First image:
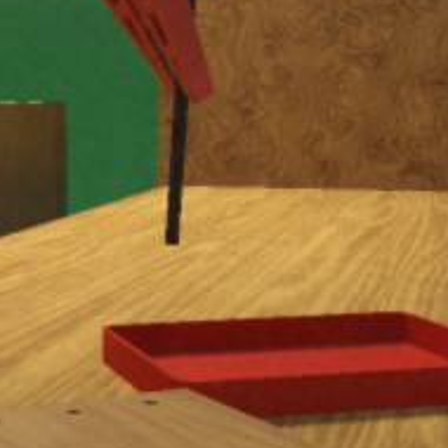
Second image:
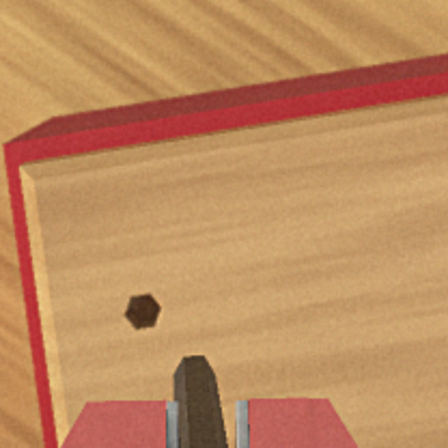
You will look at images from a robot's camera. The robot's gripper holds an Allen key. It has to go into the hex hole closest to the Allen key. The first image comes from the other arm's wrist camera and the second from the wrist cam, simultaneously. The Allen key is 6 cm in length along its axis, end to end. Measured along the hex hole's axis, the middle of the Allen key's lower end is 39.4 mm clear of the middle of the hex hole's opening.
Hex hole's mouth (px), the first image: (150, 402)
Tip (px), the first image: (171, 244)
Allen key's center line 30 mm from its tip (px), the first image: (180, 109)
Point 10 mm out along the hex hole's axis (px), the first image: (151, 363)
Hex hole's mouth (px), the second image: (143, 311)
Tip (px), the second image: (194, 374)
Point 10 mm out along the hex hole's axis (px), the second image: (139, 331)
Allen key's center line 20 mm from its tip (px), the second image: (200, 435)
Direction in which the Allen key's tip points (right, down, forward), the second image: [-0.04, 0.15, 0.99]
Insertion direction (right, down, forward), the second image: [-0.02, 0.12, 0.99]
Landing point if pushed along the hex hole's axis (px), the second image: (196, 287)
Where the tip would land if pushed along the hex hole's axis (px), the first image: (167, 407)
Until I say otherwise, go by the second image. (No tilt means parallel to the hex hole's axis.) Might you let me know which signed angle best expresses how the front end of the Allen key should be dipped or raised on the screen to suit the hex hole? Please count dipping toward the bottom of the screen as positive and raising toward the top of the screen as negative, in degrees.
-2°
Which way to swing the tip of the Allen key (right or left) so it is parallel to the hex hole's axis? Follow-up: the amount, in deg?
Right, 2°
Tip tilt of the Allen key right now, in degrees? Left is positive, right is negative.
+2°
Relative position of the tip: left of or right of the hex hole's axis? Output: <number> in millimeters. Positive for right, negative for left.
6
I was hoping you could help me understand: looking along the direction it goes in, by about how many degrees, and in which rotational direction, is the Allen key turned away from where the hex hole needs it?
8° clockwise
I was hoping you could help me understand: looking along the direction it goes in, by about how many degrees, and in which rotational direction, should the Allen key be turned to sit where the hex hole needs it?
8° counterclockwise
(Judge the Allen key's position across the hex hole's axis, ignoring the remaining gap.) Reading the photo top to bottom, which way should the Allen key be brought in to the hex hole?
Toward the bottom
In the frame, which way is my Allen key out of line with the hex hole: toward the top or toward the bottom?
top
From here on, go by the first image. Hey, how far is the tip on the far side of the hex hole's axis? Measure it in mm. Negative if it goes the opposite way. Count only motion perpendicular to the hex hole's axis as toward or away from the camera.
-4
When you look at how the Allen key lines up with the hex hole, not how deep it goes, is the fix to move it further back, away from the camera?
Yes
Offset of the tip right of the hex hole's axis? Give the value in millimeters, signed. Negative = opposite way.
4
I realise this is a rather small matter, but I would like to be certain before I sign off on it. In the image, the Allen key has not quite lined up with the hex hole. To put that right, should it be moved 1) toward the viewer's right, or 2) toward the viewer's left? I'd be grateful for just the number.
2
